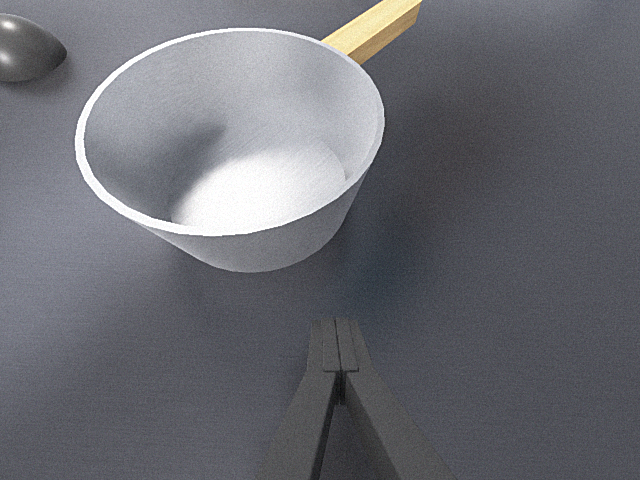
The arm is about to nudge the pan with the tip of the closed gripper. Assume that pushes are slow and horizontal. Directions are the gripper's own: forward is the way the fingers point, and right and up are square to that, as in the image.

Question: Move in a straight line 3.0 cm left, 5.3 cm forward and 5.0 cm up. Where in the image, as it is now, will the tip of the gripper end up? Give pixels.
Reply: [278, 201]

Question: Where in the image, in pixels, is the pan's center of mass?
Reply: [259, 157]

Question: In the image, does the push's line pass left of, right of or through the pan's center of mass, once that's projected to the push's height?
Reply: Through it

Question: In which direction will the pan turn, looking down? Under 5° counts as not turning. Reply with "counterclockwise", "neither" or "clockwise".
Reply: neither
